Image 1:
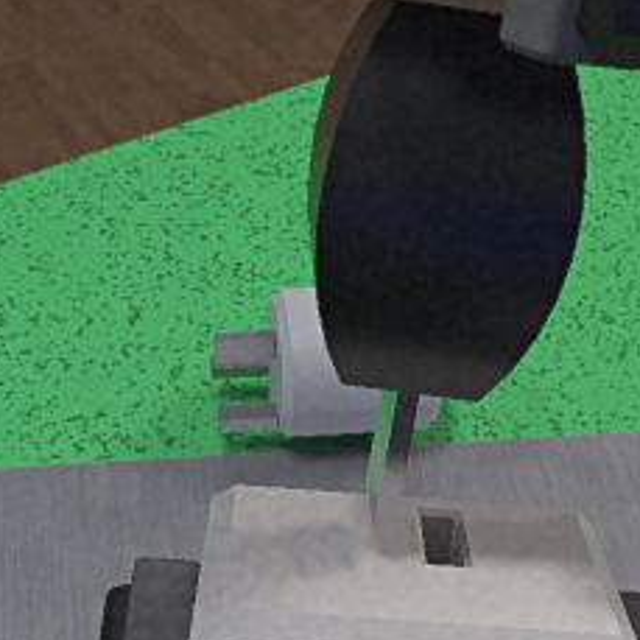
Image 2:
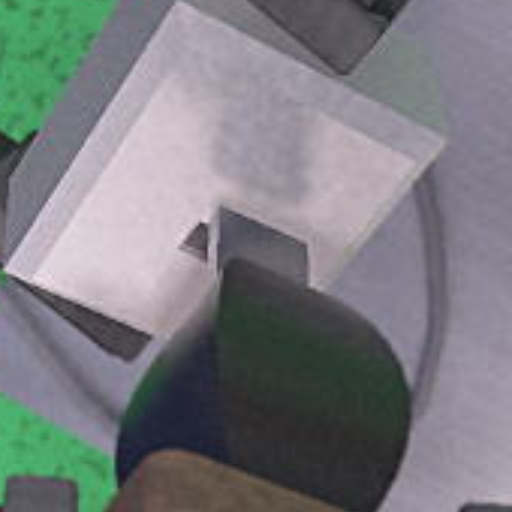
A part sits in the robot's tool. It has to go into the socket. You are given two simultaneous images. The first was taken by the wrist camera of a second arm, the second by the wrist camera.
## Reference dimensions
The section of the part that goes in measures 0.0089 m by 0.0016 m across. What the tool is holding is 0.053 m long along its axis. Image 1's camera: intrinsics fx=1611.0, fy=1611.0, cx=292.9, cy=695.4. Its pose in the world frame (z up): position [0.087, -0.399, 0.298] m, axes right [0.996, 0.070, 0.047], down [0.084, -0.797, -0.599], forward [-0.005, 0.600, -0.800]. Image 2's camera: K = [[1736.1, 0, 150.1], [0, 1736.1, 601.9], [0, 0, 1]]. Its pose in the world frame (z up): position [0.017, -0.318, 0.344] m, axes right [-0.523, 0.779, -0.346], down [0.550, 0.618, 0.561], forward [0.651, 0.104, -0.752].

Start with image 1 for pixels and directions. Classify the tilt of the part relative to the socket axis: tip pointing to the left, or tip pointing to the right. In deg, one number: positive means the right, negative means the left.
-4

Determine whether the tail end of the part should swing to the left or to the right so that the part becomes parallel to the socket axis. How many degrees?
left, 4 deg

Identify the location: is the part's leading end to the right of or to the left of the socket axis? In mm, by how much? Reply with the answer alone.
left, 5.0 mm

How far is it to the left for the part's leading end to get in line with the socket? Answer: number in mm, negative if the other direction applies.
-5.0

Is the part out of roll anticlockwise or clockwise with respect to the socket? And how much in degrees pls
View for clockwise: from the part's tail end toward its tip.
anticlockwise, 2 deg

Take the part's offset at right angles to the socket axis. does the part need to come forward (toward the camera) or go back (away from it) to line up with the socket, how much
back, 2.0 mm
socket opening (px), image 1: [442, 536]
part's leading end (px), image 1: [379, 507]
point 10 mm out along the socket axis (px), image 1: [457, 411]
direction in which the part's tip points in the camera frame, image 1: [-0.14, 0.86, 0.48]
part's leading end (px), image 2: [258, 229]
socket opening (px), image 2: [240, 258]
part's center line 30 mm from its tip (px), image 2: [259, 495]
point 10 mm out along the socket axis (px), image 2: [245, 332]
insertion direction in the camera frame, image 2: [-0.01, -0.77, 0.64]
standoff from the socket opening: 2.6 mm
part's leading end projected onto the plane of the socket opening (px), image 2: [257, 210]
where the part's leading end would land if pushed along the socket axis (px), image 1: [376, 539]
